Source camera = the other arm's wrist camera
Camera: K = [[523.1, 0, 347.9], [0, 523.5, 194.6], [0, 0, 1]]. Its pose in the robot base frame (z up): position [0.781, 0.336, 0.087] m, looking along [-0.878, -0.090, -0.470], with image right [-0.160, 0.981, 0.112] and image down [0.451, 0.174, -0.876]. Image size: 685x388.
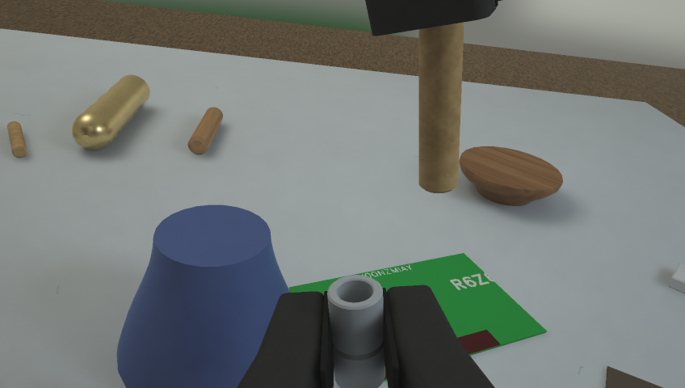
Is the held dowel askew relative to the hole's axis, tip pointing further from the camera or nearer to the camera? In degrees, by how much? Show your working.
If it were straight, the held dowel would be seen about 64° from end-on
It's seen about 64° from end-on
Its rear end leans 64 - 64 = 0°
Answer: 0°

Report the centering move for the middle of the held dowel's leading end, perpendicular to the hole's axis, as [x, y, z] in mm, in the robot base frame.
[2.3, -15.6, -2.6]

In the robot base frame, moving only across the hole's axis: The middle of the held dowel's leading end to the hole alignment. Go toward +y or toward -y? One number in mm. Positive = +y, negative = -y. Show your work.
Move to the right ≈ -15.9 mm, along [-0.09, 0.98, 0.17]
Move further from the camera ≈ -0.8 mm, along [-1.00, -0.09, -0.02]
y: -15.9 × 0.98 + -0.8 × -0.09 = -15.5 mm
Answer: -15.5

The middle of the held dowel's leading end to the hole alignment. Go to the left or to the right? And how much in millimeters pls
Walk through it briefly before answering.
Tip at [438, 186], hole at [354, 290]
Gap along the axis ≈ 22.2 mm
Pushed straight in, it lands at [435, 287]
Its miss has a component of 80.6 px to the right
Scale that way ≈ 5.06 px/mm
Offset = 80.6 / 5.06 = 15.9 mm
Answer: Left, 15.9 mm

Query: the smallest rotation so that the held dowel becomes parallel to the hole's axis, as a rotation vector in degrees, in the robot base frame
[0, 0, 0]

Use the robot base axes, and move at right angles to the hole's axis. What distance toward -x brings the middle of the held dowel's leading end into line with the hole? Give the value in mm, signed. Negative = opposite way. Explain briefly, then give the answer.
Move to the right ≈ -15.9 mm, along [-0.09, 0.98, 0.17]
Move further from the camera ≈ -0.8 mm, along [-1.00, -0.09, -0.02]
x: -15.9 × -0.09 + -0.8 × -1.0 = 2.2 mm
Answer: -2.2
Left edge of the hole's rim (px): [336, 290]
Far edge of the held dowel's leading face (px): [436, 179]
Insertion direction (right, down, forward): [0.05, 0.89, 0.45]
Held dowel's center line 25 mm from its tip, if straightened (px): [442, 43]
